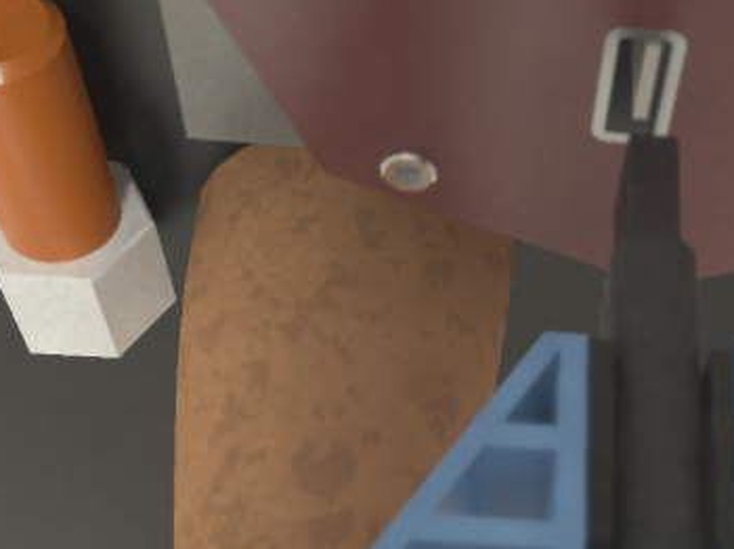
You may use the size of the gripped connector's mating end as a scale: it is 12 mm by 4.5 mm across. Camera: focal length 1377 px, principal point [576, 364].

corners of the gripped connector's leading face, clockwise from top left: [628, 130], [679, 134], [659, 215], [612, 211]

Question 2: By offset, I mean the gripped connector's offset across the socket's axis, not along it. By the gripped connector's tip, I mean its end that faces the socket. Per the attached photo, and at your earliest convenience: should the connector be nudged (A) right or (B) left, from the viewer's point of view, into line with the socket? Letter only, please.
B

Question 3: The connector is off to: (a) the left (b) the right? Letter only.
b

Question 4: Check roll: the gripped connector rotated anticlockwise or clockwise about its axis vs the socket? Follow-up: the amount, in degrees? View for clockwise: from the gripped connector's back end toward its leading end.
0°

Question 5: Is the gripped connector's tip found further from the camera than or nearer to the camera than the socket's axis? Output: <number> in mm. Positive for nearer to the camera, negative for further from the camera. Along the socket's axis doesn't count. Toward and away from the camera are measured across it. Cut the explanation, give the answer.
-3.8

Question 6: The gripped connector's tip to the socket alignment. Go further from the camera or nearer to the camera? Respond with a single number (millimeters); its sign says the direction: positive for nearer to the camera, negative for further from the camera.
+3.8

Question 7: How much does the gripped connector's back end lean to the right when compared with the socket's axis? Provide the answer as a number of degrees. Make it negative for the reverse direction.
0
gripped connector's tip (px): [644, 174]
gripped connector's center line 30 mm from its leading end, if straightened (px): [647, 457]
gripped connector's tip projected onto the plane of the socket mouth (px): [644, 116]
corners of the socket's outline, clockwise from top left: [619, 36], [674, 41], [654, 136], [603, 132]

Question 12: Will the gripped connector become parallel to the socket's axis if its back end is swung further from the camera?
no

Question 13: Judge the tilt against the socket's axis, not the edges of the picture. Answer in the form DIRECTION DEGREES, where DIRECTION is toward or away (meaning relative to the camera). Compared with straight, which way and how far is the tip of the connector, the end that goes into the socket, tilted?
toward 3
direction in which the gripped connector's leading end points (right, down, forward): [0.02, -0.86, 0.51]
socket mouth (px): [637, 88]
